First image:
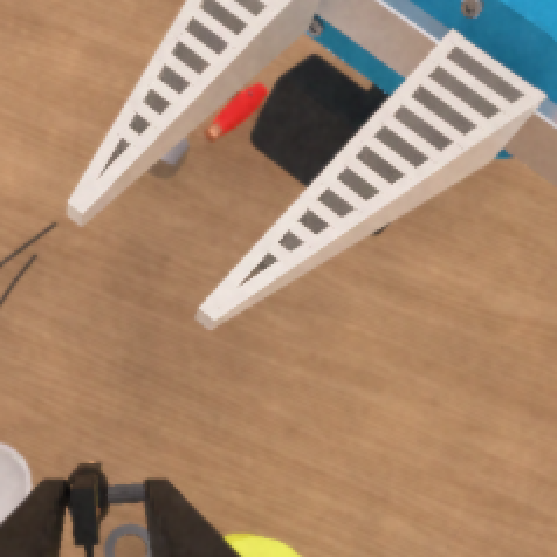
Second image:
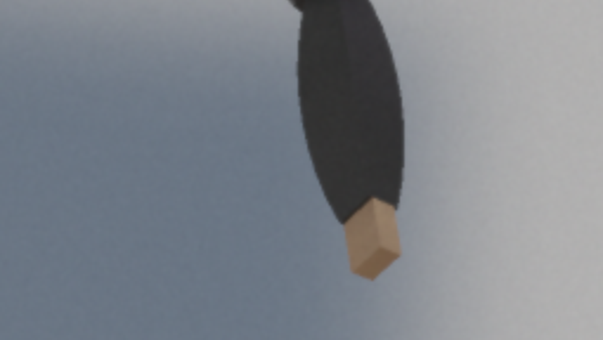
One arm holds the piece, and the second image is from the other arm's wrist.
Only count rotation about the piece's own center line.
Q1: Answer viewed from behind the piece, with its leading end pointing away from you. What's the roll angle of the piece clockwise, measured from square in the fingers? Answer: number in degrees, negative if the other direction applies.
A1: -4
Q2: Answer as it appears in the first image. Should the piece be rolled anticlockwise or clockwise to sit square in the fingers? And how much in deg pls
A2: Clockwise, 4°
